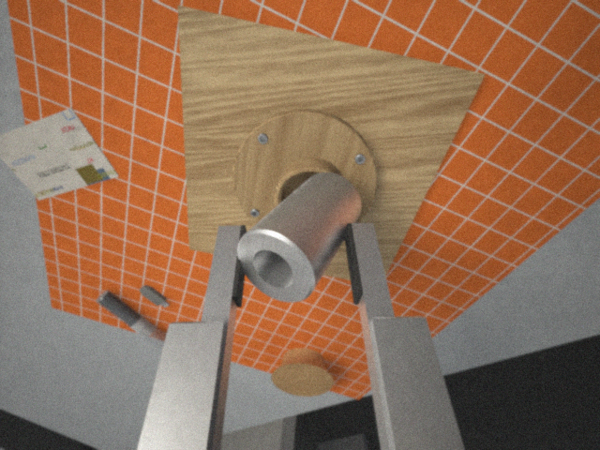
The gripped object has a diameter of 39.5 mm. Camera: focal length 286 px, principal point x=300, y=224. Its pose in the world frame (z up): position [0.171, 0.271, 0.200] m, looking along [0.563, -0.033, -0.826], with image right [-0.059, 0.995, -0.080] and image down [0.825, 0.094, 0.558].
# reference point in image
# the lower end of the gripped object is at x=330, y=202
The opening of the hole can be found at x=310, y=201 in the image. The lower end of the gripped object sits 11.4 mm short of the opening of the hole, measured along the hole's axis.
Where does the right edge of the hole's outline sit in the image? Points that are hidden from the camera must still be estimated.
x=340, y=203

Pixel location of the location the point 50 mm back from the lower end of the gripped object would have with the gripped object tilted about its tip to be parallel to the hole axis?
x=330, y=254

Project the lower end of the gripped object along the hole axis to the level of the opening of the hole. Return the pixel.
x=329, y=194

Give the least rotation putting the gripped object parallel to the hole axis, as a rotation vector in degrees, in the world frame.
[-22, 0, 0]

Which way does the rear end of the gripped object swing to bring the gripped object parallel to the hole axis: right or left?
right

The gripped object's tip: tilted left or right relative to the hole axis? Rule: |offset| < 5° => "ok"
right

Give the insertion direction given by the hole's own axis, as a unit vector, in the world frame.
[0.00, 0.00, -1.00]

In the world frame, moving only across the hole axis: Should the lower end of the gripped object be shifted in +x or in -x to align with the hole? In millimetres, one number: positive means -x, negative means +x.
-7.1

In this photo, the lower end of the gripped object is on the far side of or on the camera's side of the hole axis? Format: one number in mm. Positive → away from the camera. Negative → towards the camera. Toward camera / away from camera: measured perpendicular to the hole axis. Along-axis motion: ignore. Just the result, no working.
-6.4

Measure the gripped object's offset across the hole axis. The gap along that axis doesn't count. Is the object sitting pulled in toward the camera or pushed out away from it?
Pulled in toward the camera, 6.4 mm.

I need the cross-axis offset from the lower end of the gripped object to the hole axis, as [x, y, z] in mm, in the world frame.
[7.1, -12.2, 0.0]

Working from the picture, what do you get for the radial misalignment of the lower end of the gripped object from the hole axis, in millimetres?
14.1 mm
